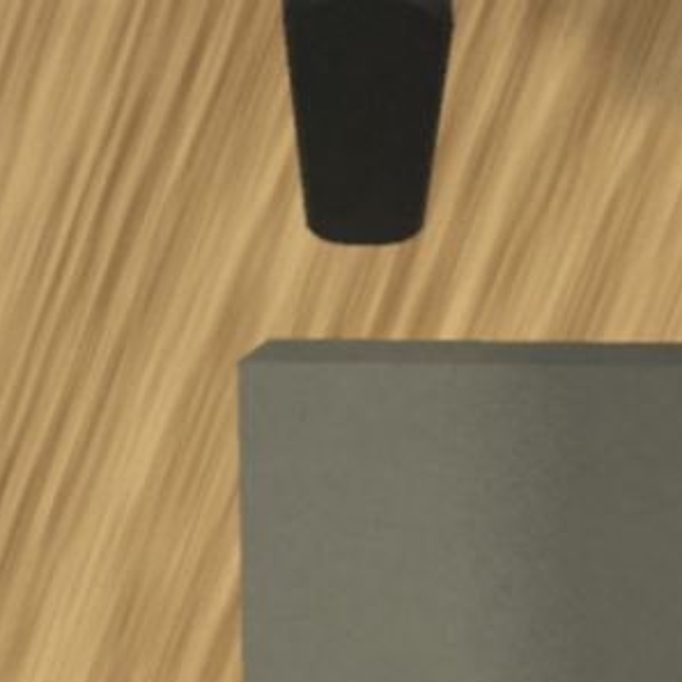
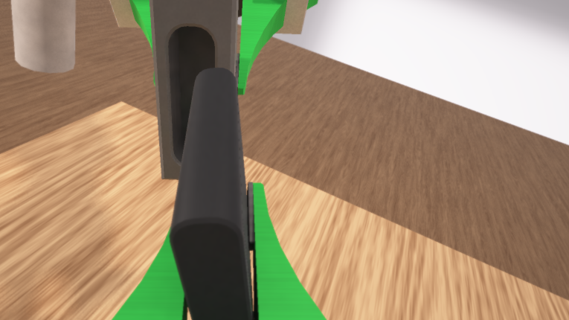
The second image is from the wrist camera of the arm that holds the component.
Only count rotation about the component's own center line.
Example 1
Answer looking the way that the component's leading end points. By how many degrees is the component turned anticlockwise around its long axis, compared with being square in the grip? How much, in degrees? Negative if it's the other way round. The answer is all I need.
7.0
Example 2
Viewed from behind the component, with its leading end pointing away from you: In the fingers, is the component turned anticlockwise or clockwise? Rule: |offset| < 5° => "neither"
Anticlockwise
